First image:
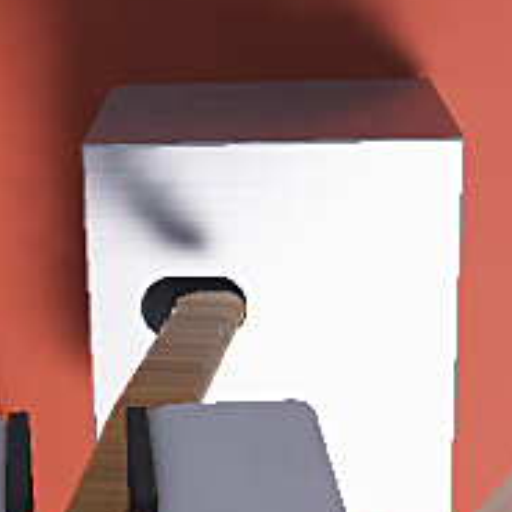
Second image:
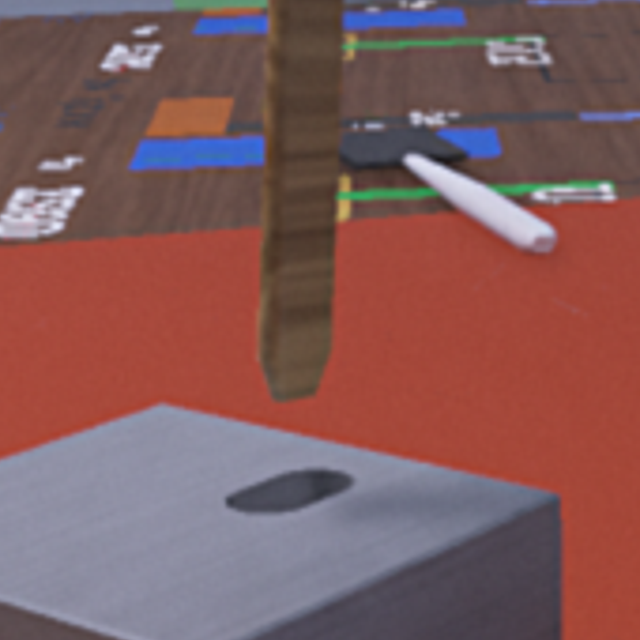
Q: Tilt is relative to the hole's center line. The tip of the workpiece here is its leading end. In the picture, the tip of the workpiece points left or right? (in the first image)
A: right

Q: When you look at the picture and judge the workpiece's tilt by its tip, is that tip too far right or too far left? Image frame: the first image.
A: The tip is too far right.

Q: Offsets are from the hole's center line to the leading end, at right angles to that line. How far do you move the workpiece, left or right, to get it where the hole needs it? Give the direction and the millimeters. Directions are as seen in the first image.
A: 3 mm left

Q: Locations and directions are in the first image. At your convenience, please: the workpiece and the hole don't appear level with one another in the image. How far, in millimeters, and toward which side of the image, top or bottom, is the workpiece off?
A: Toward the top, 4 mm
